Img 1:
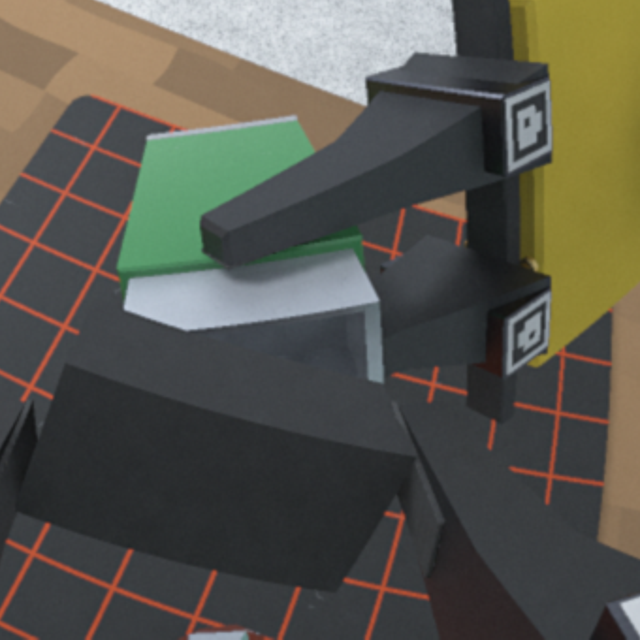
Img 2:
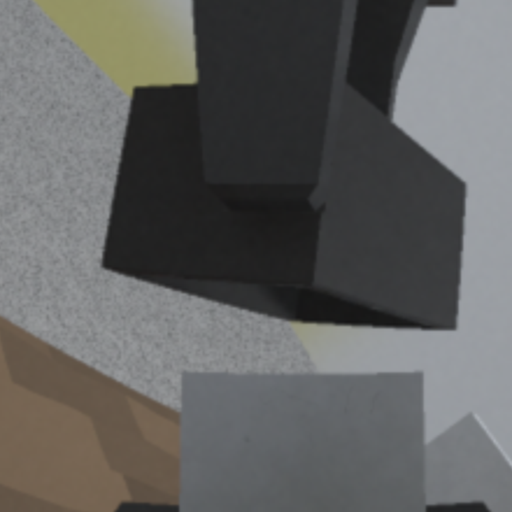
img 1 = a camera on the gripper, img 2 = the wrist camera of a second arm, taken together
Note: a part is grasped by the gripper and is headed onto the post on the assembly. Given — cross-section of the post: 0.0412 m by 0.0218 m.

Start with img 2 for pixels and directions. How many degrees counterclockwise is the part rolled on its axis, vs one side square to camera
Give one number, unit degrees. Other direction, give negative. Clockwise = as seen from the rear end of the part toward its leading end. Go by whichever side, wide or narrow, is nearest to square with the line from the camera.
-28

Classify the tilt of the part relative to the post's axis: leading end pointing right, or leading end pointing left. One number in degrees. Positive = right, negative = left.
-7

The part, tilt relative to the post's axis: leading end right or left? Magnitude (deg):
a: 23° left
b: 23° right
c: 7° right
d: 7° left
d

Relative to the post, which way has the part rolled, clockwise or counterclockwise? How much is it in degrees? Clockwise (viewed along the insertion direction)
27° clockwise

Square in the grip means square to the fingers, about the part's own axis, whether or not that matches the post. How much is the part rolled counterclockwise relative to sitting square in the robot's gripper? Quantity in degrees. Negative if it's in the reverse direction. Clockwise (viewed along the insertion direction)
-19

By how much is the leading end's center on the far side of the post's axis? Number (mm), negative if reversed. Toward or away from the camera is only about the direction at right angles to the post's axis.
8

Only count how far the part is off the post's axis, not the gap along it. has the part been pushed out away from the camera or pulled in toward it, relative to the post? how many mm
pushed out away from the camera, 8 mm
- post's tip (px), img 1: (256, 377)
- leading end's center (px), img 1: (211, 414)
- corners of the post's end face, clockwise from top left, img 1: (118, 336), (379, 301), (384, 406), (141, 439)
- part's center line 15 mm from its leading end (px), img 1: (211, 469)
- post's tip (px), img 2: (302, 374)
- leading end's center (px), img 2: (299, 308)
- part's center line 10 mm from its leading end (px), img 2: (308, 230)
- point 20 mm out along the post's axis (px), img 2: (302, 205)
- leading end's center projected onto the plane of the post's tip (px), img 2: (299, 374)
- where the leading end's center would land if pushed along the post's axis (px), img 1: (210, 384)
